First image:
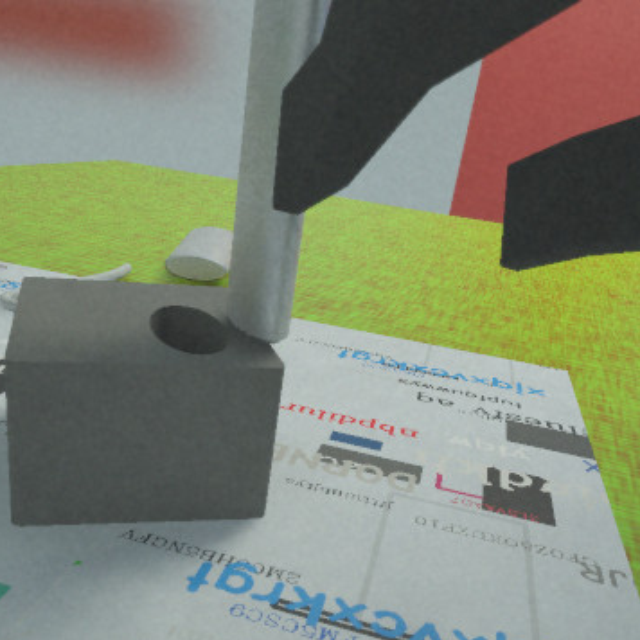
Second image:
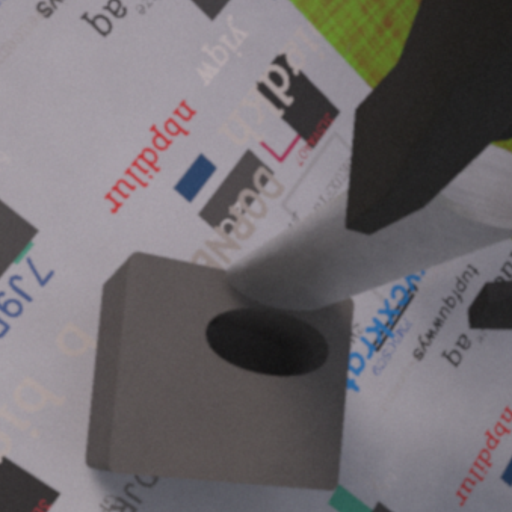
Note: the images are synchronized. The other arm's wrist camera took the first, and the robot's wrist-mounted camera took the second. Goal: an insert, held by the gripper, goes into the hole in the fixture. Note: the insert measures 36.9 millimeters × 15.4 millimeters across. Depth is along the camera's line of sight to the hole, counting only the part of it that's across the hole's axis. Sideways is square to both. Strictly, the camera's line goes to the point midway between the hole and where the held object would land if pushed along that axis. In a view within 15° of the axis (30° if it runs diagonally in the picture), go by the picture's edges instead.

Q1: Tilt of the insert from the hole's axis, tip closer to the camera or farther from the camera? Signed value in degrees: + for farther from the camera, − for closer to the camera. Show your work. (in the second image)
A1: If it were straight, the insert would be seen about 26° from end-on
It's seen about 26° from end-on
Its tail end leans 26 - 26 = 0°
Answer: 0

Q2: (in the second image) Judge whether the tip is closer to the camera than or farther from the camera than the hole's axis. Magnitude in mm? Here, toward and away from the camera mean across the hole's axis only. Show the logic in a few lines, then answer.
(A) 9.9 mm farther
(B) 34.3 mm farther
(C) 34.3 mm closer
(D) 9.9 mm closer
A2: The second image: tip at [280, 284], hole at [269, 342]
The first image: tip at [256, 323], hole at [188, 327]
Let g be the gap along the axis, d the offset away from the second image's camera, and s the offset downward in the second image
s ≈ -15.2 mm
In the second image it looks 8.9 mm out along the axis: 0.41 g + 0.91 d + 0.07 s = 8.9
In the first image it looks 2.9 mm out along the axis: 0.95 g - 0.23 d - 0.19 s = 2.9
Solving: g = 2.4 mm, d = 9.9 mm
Answer: A

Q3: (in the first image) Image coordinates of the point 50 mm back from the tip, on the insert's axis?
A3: [278, 124]

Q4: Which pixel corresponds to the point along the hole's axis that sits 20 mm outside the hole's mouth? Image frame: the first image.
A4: [194, 252]

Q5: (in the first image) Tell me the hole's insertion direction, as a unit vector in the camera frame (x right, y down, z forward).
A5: [-0.12, 0.90, 0.42]

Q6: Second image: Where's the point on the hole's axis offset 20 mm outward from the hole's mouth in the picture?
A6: [296, 334]

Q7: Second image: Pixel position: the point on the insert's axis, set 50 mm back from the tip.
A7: [360, 246]

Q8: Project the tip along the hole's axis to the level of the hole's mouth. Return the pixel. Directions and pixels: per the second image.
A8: [277, 286]

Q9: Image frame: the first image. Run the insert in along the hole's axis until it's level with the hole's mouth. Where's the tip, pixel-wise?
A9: [255, 331]
